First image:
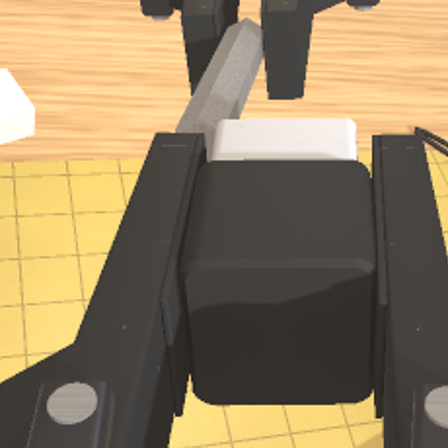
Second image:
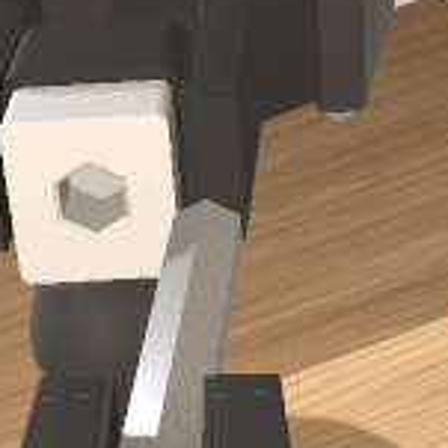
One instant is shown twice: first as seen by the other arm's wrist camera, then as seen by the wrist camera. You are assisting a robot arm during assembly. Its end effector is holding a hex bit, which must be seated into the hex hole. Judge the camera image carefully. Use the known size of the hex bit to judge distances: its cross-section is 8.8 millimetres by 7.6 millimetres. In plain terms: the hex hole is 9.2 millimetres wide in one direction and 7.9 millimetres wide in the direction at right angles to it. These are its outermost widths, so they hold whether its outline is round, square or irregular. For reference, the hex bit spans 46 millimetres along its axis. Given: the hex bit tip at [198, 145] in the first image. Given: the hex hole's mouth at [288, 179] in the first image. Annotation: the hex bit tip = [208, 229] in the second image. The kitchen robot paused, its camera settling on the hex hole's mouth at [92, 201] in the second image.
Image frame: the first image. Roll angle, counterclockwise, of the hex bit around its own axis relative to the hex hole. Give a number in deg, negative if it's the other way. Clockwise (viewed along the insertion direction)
0
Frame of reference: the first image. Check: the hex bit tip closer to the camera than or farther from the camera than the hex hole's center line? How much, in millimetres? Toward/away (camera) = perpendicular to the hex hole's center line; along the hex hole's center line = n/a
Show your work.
The first image: tip at [198, 145], hex hole at [288, 179]
The second image: tip at [208, 229], hex hole at [92, 201]
Let g be the gap along the axis, d the offset away from the first image's camera, and s the offset to the right in the first image
s ≈ -14.1 mm
In the first image it looks 4.8 mm out along the axis: 0.59 g - 0.8 d - 0.07 s = 4.8
In the second image it looks 0.4 mm out along the axis: 0.42 g + 0.82 d + 0.38 s = 0.4
Solving: g = 9.4 mm, d = 2.2 mm
So: farther, 2.2 mm
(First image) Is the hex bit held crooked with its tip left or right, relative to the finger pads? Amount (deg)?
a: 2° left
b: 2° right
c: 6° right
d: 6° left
d
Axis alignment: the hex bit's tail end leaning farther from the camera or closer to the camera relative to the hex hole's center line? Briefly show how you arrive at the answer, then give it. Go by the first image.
Tip at [198, 145]
30 mm back along its center line: [233, 69]
If it were straight, that would be at [215, 53]
The difference has a component of 13.2 px farther from the camera
At about 4.74 px/mm, that's 13.2 / 4.74 = 2.8 mm
Its tail end leans asin(2.8 / 30) = 5° that way, so its tip points closer to the camera
So: farther
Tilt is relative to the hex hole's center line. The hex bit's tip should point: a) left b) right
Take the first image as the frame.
b
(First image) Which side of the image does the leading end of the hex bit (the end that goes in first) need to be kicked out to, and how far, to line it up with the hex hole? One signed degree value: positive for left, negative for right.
-7°
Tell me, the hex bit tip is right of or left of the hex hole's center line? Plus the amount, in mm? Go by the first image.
left, 14.1 mm
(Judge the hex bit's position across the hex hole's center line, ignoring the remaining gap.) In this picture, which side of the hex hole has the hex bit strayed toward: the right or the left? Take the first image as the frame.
It has strayed toward the left.
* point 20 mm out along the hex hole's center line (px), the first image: [291, 108]
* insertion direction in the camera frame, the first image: [0.01, 0.55, -0.83]
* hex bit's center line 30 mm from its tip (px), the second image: [177, 390]
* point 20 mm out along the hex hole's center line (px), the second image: [77, 278]
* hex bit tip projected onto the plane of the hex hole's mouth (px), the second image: [209, 195]
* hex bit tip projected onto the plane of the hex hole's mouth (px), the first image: [192, 180]
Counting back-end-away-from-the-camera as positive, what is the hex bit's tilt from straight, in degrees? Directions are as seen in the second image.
7 degrees
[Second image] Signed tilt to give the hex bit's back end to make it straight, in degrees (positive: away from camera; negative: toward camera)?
-7°
